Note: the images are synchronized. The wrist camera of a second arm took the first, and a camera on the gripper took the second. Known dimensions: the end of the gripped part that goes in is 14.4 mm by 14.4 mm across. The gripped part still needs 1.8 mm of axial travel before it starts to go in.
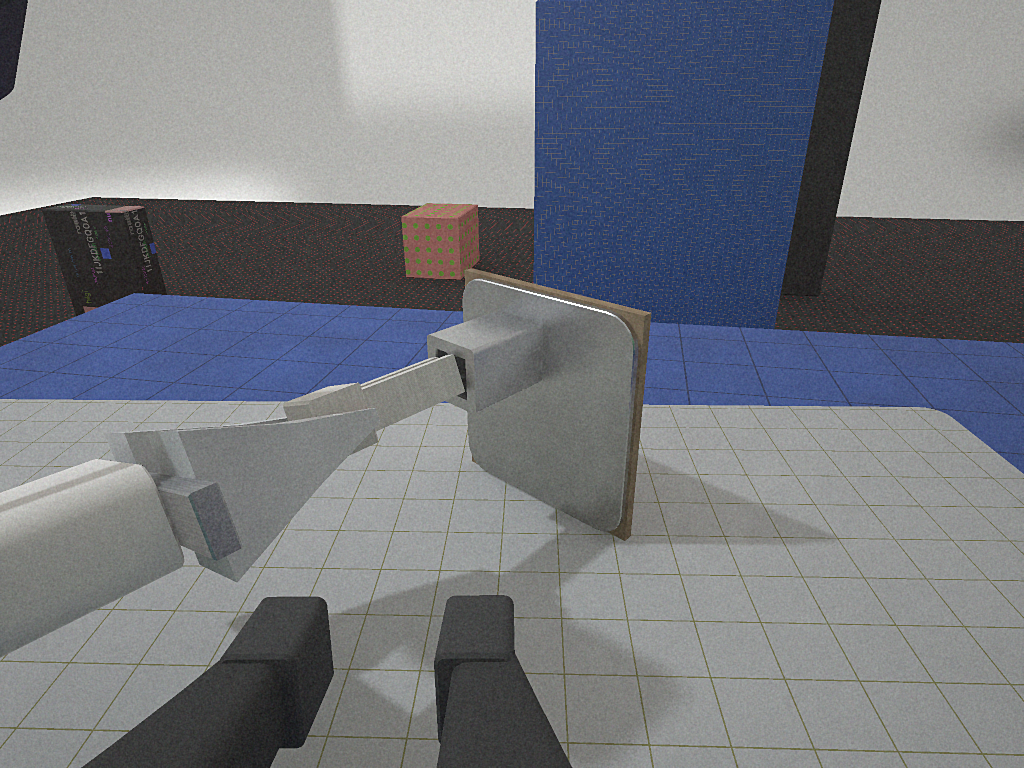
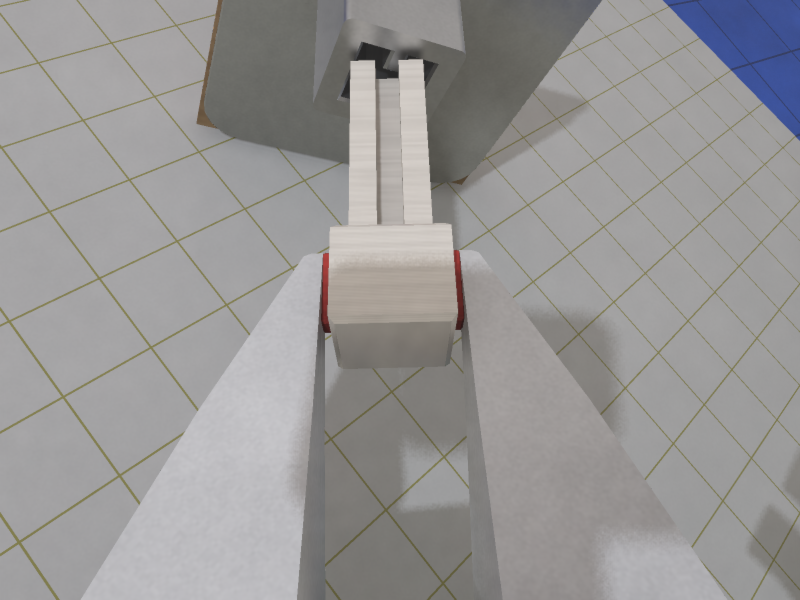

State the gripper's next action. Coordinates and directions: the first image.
Roll the gripped part 21.4° clockwise, as seen from its tail end. Then push it straight in.
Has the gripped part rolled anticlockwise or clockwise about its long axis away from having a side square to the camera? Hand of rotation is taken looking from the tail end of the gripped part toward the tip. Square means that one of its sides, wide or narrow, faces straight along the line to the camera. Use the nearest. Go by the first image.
clockwise
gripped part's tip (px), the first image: [447, 374]
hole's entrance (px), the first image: [451, 373]
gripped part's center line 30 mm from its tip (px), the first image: [381, 401]
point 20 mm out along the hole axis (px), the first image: [409, 391]
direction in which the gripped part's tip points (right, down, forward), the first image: [0.68, -0.32, 0.66]
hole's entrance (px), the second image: [386, 82]
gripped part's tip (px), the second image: [387, 87]
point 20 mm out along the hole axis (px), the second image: [388, 156]
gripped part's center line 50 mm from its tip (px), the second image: [392, 298]
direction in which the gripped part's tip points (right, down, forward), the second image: [-0.03, -0.88, 0.47]
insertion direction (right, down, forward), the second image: [-0.03, -0.88, 0.47]
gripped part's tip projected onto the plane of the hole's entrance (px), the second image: [387, 81]
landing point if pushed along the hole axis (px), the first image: [450, 373]
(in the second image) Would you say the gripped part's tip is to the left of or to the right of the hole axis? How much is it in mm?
0 mm
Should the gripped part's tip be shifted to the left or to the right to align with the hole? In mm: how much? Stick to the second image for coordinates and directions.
0 mm
